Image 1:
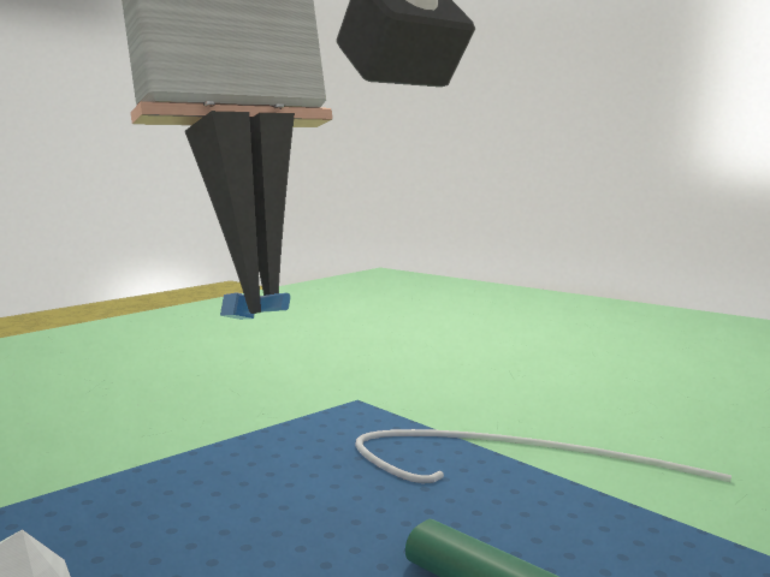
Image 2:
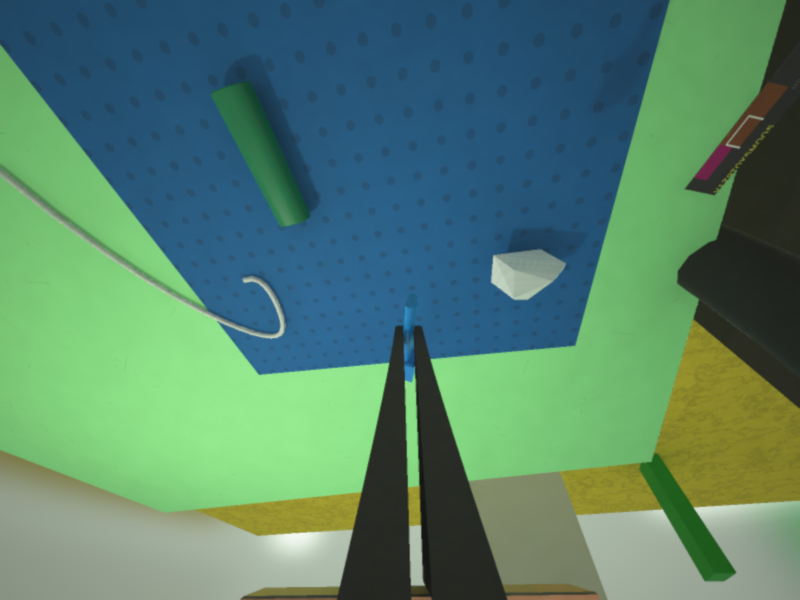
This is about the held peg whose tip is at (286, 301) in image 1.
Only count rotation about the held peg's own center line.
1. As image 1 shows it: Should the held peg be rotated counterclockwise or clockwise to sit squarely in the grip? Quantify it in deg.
19° counterclockwise
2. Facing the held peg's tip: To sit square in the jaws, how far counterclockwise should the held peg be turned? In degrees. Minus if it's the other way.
19
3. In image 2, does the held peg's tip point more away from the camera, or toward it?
toward
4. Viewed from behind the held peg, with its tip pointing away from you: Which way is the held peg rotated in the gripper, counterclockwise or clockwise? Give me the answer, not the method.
counterclockwise
